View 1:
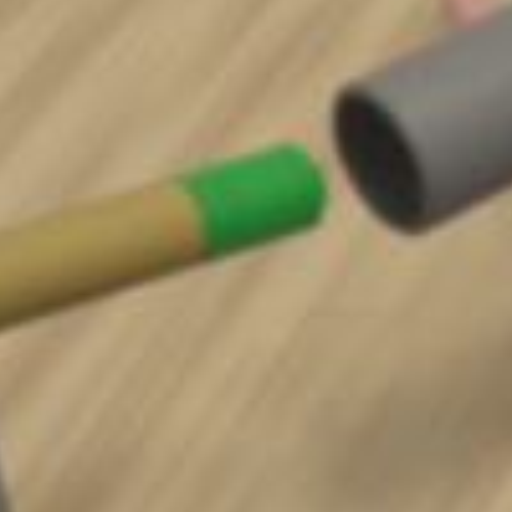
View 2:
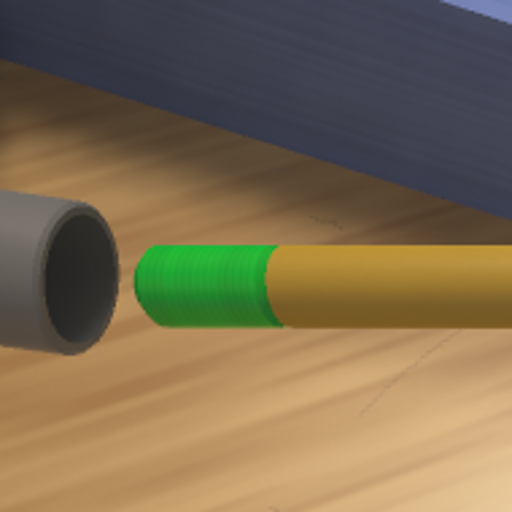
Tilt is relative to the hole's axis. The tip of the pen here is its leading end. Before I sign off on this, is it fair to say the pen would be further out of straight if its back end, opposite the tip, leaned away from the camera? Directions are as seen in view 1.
No
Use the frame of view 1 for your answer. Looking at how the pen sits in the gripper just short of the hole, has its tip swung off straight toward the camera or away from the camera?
Its tip has swung 8° away from the camera.
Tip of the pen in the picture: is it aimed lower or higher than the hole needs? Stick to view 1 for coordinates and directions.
lower
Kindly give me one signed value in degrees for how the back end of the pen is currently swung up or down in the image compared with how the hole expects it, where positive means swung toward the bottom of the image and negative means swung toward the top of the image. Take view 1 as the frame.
-8°
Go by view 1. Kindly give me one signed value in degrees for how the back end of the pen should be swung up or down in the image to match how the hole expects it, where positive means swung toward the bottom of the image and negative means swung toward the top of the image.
+8°
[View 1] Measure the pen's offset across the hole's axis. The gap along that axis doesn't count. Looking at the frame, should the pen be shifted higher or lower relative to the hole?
Lower
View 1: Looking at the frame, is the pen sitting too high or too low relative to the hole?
Too high
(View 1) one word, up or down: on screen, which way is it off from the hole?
up
